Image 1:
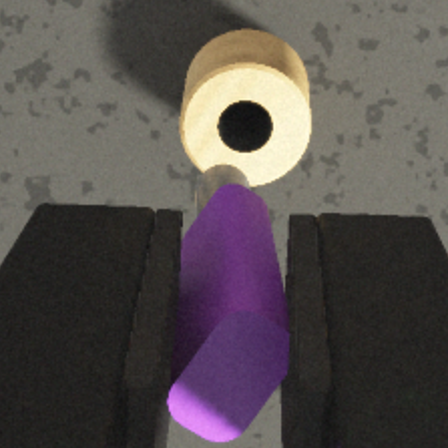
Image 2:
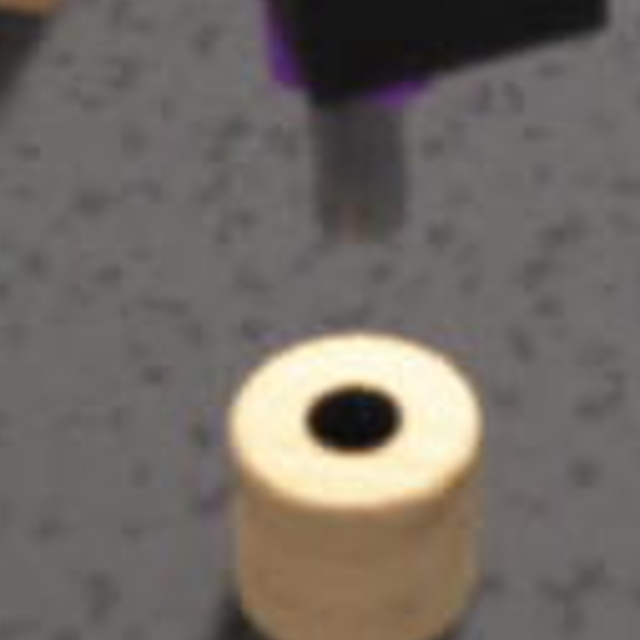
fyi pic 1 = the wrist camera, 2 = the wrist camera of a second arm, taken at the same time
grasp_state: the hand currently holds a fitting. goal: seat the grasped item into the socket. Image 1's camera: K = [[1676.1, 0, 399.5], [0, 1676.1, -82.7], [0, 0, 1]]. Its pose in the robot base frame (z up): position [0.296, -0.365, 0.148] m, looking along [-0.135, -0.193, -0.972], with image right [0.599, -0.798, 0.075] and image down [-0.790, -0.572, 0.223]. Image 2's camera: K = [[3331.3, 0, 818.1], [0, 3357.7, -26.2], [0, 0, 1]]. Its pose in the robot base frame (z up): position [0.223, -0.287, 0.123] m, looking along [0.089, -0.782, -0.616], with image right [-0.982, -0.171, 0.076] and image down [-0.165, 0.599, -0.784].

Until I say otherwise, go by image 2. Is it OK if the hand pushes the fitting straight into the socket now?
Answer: No. Tilt the fitting's rear end 2° right and 2° towards the camera, pivoting on its tip. Shift the fitting 1.5 mm away from the camera. Then slide it straight in.
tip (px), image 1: (222, 188)
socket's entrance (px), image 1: (245, 126)
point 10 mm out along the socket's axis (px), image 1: (243, 169)
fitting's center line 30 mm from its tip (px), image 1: (231, 365)
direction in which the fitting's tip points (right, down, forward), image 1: [-0.12, -0.20, 0.97]
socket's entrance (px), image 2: (354, 419)
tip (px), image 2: (362, 213)
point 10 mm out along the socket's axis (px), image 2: (352, 260)
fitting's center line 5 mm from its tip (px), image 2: (357, 123)
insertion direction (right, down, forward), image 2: [-0.08, 0.78, 0.62]
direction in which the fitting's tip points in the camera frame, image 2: [-0.04, 0.80, 0.59]
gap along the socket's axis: 14.1 mm
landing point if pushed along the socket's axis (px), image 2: (365, 442)
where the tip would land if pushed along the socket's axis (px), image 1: (227, 126)

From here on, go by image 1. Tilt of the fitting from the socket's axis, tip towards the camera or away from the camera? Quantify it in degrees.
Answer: away, 1°
